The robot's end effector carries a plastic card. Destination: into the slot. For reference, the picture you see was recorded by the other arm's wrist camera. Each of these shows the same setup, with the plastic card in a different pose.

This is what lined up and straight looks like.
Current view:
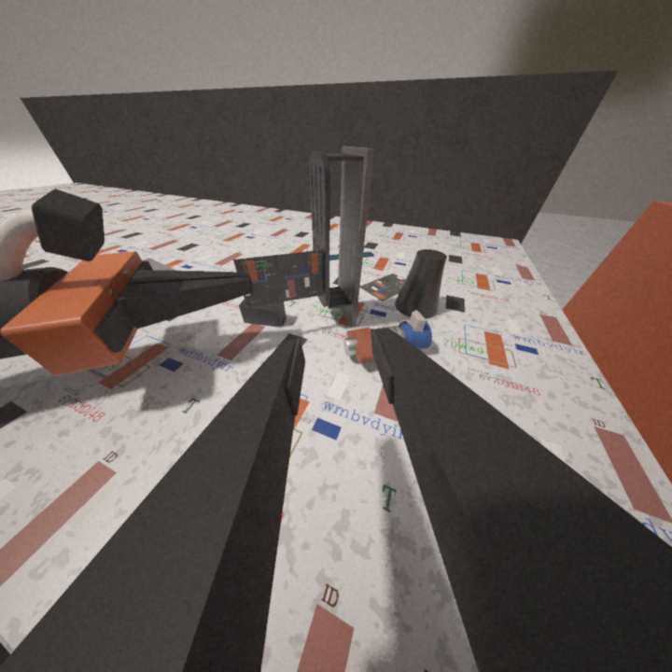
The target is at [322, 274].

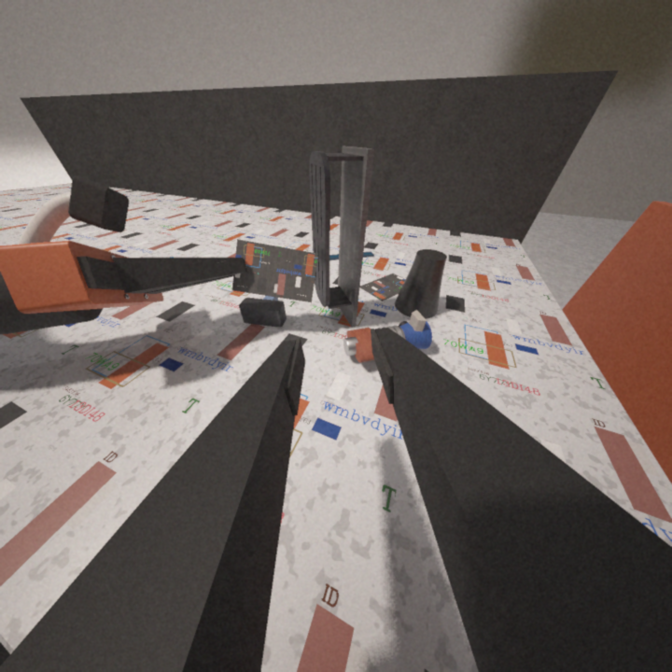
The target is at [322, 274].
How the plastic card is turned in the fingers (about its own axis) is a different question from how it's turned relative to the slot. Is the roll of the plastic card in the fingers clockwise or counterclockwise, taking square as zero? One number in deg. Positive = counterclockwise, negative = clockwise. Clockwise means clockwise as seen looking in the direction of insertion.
2
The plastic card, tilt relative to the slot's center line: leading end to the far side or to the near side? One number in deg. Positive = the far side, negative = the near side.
-13
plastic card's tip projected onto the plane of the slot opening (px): [322, 277]

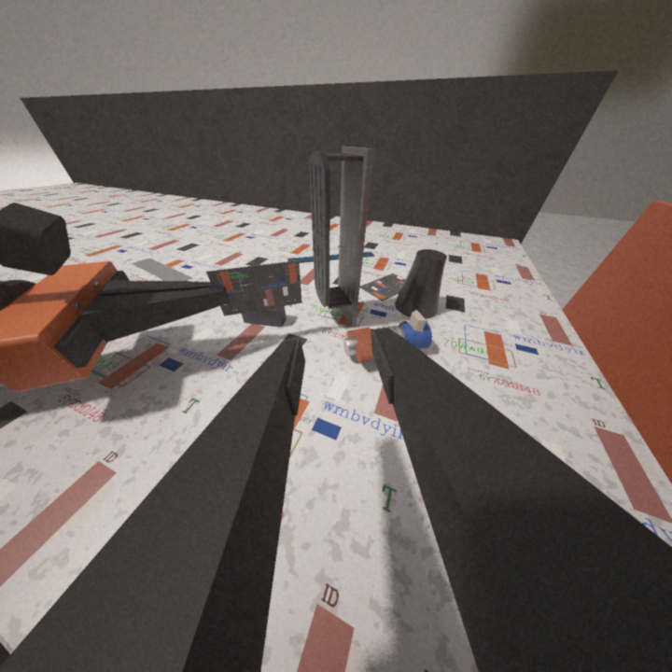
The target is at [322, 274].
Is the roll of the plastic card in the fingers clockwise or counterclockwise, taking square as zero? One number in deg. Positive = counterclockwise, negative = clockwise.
-5
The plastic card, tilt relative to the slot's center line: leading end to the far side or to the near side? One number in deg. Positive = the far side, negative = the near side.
0
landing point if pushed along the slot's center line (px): [322, 280]

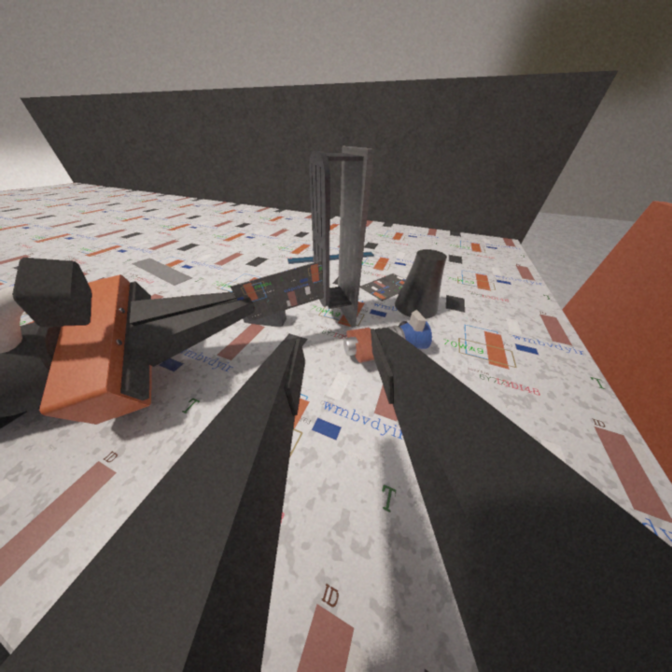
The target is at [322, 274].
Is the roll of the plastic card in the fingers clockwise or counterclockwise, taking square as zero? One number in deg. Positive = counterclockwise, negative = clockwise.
0
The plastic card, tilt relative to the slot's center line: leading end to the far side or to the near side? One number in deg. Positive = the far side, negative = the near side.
-2
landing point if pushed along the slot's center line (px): [326, 280]

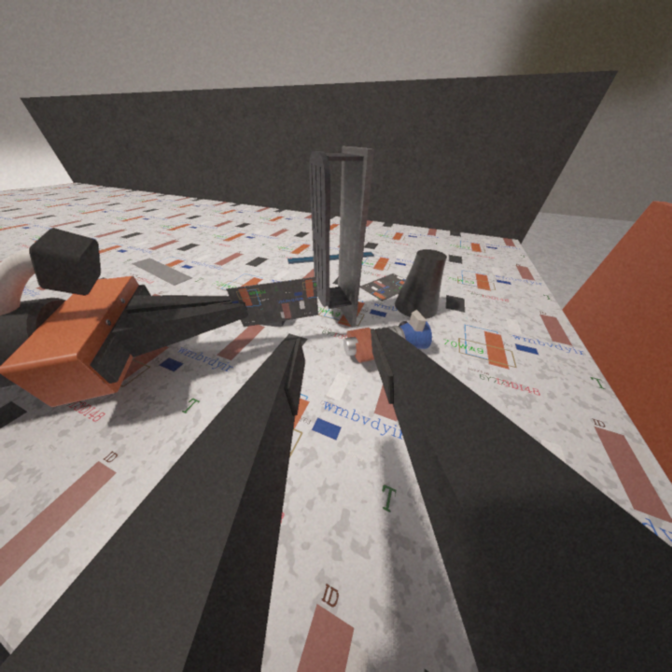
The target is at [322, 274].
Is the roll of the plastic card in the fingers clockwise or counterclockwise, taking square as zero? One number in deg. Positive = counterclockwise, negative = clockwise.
-8
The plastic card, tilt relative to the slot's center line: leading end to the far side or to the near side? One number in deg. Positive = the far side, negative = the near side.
-7
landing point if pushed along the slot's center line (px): [327, 295]
